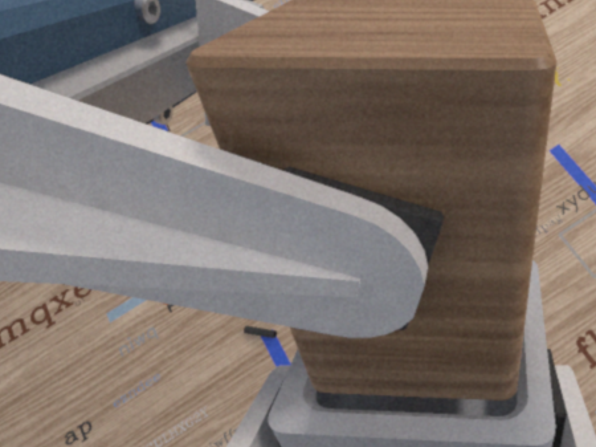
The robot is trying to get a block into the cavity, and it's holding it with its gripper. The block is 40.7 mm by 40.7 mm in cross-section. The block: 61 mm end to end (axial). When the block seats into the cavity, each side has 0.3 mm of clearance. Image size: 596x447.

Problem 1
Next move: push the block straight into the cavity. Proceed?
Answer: Yes. It's lined up and straight, so guide it straight in.
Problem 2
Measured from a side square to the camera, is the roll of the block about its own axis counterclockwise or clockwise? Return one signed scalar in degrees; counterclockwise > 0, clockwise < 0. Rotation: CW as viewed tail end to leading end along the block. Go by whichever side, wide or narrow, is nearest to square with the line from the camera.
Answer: -11
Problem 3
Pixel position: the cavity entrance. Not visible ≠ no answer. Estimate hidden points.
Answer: (425, 328)
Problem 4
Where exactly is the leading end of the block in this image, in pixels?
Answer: (424, 321)
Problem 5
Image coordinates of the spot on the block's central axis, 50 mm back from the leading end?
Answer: (403, 96)
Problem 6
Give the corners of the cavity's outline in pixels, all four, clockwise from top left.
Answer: (358, 267), (512, 272), (518, 411), (308, 402)
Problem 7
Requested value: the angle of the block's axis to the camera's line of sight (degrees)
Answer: 43°
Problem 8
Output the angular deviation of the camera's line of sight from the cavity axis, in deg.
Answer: 43°
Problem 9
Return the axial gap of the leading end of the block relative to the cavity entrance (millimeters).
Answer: 2.1 mm
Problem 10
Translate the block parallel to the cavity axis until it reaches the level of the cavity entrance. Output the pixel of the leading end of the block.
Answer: (425, 328)
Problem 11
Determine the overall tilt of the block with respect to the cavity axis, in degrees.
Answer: 0°
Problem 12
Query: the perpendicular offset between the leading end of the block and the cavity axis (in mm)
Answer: 0.0 mm
